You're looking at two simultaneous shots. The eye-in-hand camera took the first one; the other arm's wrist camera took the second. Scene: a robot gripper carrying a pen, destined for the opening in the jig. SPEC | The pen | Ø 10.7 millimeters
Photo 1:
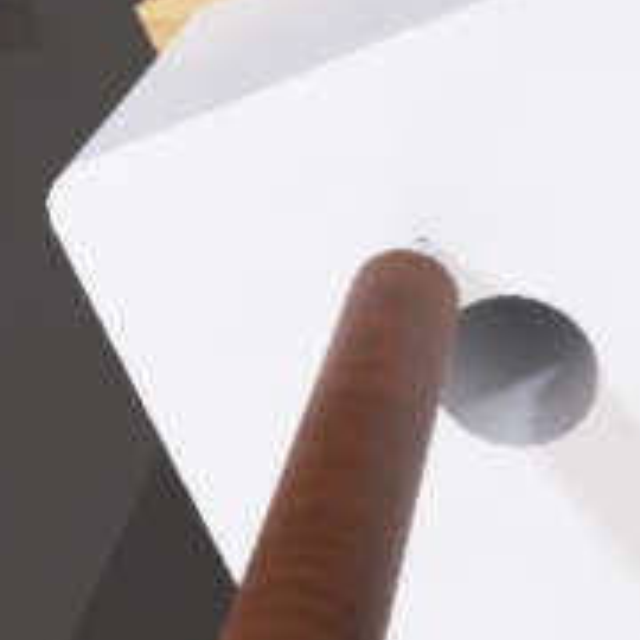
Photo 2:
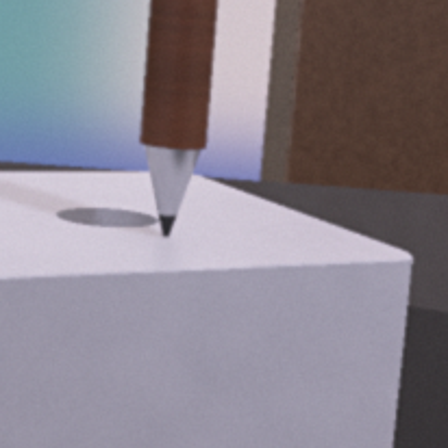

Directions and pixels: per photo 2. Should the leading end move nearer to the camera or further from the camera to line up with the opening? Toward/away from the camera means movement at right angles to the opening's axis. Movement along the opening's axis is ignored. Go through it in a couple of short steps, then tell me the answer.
Photo 2: leading end at [165, 236], opening at [107, 217]
Photo 1: leading end at [421, 241], opening at [513, 372]
Let g be the gap along the axis, d the offset away from photo 2's camera, and s the offset to the right in photo 2
s ≈ 9.7 mm
In photo 2 it looks -2.5 mm out along the axis: 0.98 g + 0.19 d = -2.5
In photo 1 it looks -11.4 mm out along the axis: 0.44 g + 0.89 d + 0.08 s = -11.4
Solving: g = 0.1 mm, d = -13.7 mm
So: further
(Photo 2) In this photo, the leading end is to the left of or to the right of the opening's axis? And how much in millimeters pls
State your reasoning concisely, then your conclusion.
Leading end at [165, 236], opening at [107, 217]
Gap along the axis ≈ 0.1 mm
Pushed straight in, it lands at [165, 237]
Its miss has a component of 59.5 px to the right
Scale that way ≈ 6.12 px/mm
Offset = 59.5 / 6.12 = 9.7 mm
So: right, 9.7 mm
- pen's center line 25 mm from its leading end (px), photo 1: [390, 346]
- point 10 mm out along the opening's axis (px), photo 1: [506, 416]
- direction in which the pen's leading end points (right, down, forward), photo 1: [0.27, -0.31, 0.91]
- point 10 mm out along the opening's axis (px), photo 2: [111, 159]
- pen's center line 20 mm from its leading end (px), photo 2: [175, 113]
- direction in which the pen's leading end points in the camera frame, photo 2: [-0.09, 0.99, 0.15]
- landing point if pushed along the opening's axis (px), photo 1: [422, 241]
